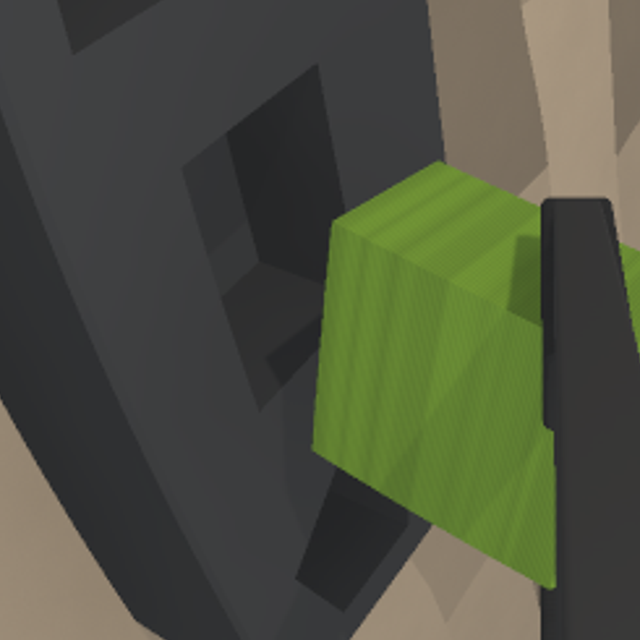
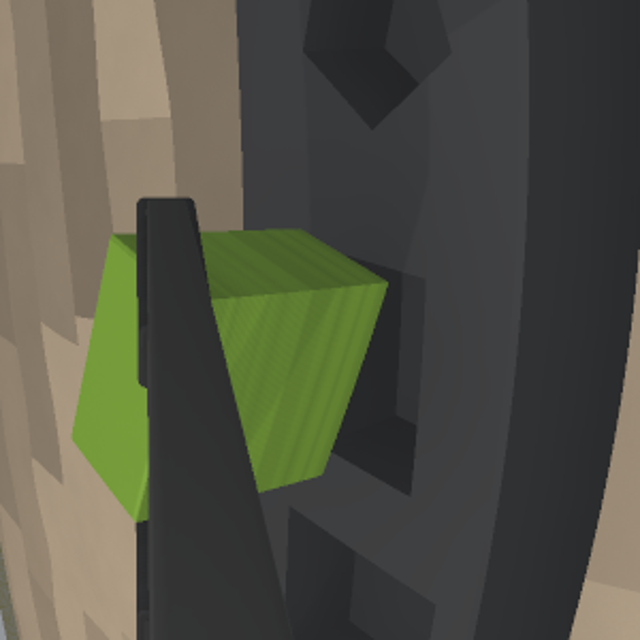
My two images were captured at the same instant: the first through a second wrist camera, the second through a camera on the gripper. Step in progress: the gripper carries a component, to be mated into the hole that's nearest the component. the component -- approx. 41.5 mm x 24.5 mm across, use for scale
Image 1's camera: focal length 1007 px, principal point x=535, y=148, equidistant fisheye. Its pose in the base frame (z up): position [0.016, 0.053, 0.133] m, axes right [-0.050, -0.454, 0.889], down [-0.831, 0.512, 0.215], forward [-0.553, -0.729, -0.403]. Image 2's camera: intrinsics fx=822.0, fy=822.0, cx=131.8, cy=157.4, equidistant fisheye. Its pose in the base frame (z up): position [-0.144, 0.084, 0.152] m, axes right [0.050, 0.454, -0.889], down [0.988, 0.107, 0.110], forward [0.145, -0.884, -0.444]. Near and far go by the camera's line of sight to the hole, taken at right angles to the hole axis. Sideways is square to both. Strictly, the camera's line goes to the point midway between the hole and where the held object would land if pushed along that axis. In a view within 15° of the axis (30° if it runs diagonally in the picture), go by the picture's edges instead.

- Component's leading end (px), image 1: x=369, y=307
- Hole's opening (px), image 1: x=284, y=243
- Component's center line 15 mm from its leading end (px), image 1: x=453, y=352
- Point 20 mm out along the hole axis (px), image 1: x=394, y=280
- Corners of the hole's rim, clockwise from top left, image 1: x=181, y=167, x=317, y=62, x=363, y=299, x=259, y=412
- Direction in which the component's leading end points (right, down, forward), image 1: [-0.86, -0.37, 0.36]
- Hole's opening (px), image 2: x=368, y=372
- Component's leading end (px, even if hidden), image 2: x=314, y=352
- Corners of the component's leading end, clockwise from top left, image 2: x=303, y=232, x=387, y=283, x=323, y=470, x=253, y=407
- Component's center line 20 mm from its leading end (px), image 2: x=233, y=365
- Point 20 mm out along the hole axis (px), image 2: x=291, y=398
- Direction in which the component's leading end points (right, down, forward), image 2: [0.86, 0.03, 0.51]
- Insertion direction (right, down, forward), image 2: [0.89, -0.11, 0.44]
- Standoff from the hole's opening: 14.0 mm
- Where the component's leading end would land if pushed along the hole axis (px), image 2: x=368, y=335
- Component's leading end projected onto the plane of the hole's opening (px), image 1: x=296, y=281
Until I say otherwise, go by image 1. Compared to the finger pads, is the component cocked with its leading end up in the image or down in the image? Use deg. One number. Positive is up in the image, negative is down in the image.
12.3
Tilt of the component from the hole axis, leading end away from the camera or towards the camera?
Towards
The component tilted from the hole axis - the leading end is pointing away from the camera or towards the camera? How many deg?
4.0 degrees towards
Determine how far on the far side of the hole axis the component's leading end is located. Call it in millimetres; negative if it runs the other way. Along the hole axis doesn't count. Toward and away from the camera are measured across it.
6.3
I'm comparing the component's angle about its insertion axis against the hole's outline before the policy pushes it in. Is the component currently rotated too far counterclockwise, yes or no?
No.
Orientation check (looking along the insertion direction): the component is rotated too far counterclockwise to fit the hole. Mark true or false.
False
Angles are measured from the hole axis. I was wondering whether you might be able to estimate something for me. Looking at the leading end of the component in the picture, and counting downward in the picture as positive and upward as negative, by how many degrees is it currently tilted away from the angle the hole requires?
-8.3°
